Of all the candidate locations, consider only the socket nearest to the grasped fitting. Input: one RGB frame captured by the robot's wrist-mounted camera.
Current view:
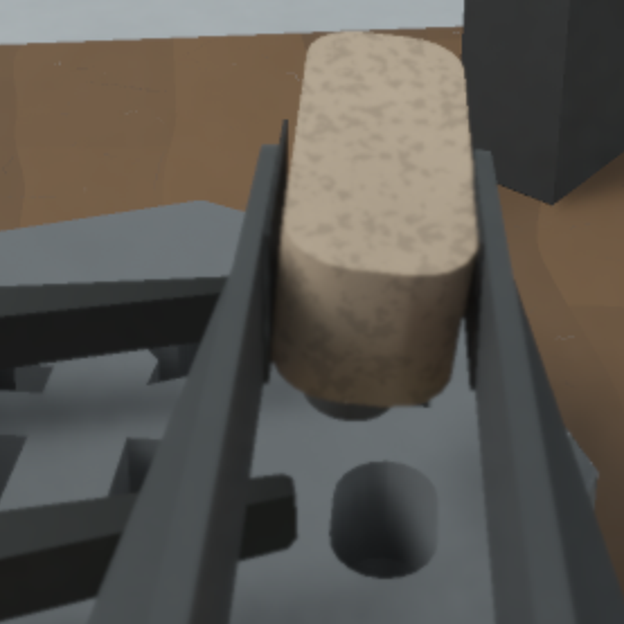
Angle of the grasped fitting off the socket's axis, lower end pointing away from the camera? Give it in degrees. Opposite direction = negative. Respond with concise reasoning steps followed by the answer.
If it were straight, the grasped fitting would be seen about 52° from end-on
It's seen about 47° from end-on
Its top leans 52 - 47 = 5° towards the camera, so its lower end points away from the camera
Answer: 5
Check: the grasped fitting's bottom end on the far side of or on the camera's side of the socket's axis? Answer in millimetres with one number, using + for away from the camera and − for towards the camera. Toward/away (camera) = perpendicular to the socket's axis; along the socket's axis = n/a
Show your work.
Lower end at (350, 366), socket at (384, 516)
Gap along the axis ≈ 29.5 mm
Pushed straight in, it lands at (347, 518)
Its miss has a component of 3.2 px towards the camera
Scale that way ≈ 4.66 px/mm
Offset = 3.2 / 4.66 = 0.7 mm
Answer: -0.7
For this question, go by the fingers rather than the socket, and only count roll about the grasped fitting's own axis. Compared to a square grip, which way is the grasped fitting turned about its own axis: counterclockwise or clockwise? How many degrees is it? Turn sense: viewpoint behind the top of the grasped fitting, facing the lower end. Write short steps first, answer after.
Across its lower end, its midline runs from (302, 361) to (398, 371)
Square in the fingers, that would run from (302, 361) to (398, 371)
So it's rolled about 0°
Answer: 0 degrees
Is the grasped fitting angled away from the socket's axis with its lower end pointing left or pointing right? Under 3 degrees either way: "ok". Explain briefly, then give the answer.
Lower end at (350, 366)
30 mm back along its center line: (373, 206)
If it were straight, that would be at (354, 194)
The difference has a component of 19.5 px right
At about 6.97 px/mm, that's 19.5 / 6.97 = 2.8 mm
Its top leans asin(2.8 / 30) = 5° that way, so its lower end points left
Answer: Left
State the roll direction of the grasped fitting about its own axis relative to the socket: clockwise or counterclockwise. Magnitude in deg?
Counterclockwise, 2 degrees
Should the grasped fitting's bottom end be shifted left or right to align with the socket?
Right
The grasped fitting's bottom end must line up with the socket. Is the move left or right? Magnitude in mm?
Right, 6.0 mm
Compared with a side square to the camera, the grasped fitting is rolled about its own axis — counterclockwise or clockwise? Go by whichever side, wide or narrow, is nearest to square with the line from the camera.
Counterclockwise
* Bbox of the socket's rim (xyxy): [329, 461, 438, 578]
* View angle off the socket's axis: 47 degrees
